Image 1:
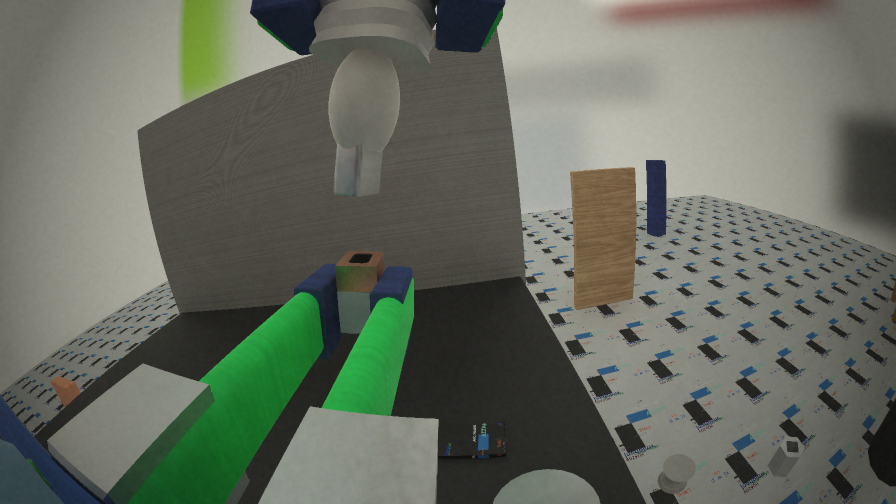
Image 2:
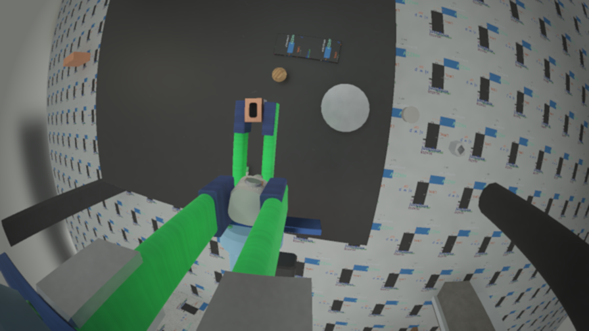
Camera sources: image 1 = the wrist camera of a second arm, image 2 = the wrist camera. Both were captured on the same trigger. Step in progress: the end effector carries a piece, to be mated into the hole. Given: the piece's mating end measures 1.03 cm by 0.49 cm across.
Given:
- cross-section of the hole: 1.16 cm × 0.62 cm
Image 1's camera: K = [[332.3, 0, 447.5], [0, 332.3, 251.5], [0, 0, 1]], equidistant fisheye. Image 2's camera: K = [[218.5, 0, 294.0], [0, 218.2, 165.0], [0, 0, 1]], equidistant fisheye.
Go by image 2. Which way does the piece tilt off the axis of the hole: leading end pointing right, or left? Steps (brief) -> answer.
Leading end at (258, 181)
30 mm back along its center line: (251, 196)
If it were straight, that would be at (247, 196)
The difference has a component of 3.7 px right
At about 1.68 px/mm, that's 3.7 / 1.68 = 2.2 mm
Its back end leans asin(2.2 / 30) = 4° that way, so its leading end points left
So: Left
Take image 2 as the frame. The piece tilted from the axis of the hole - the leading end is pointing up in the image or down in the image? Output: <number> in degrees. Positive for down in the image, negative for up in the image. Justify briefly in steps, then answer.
Leading end at (258, 181)
30 mm back along its center line: (251, 196)
If it were straight, that would be at (247, 196)
The difference has a component of 0.1 px up in the image
At about 1.63 px/mm, that's 0.1 / 1.63 = 0.1 mm
Its back end leans asin(0.1 / 30) = 0° that way
So: 0
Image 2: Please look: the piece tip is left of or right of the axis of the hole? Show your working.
Leading end at (258, 181), hole at (253, 110)
Gap along the axis ≈ 25.7 mm
Pushed straight in, it lands at (264, 172)
Its miss has a component of 10.4 px right
Scale that way ≈ 1.22 px/mm
Offset = 10.4 / 1.22 = 8.5 mm
So: Right
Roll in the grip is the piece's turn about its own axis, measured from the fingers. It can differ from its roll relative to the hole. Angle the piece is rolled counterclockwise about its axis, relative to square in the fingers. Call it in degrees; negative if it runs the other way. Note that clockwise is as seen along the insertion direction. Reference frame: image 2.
-14
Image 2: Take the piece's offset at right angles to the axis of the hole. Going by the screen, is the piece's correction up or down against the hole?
The correction is up on the screen.
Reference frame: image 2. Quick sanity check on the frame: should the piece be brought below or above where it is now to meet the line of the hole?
Above
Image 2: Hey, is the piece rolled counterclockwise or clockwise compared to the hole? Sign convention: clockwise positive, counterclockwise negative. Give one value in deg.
14
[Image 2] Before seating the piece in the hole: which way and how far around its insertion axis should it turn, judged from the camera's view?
counterclockwise 14°
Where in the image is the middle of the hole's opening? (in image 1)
(361, 258)
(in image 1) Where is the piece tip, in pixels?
(357, 193)
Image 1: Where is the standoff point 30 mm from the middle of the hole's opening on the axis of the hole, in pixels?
(359, 168)
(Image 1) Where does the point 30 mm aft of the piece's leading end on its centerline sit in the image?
(376, 30)
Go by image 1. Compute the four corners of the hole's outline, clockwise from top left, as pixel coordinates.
(355, 253), (372, 253), (367, 263), (348, 262)
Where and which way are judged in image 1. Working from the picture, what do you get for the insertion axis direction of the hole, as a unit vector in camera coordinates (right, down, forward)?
[-0.03, 0.97, 0.25]
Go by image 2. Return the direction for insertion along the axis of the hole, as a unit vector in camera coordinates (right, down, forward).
[0.05, -0.22, 0.97]
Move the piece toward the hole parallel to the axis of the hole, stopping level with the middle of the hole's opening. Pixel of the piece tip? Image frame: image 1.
(362, 327)
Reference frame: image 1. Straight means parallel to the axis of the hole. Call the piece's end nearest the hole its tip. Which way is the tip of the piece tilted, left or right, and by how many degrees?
Left, 4 degrees
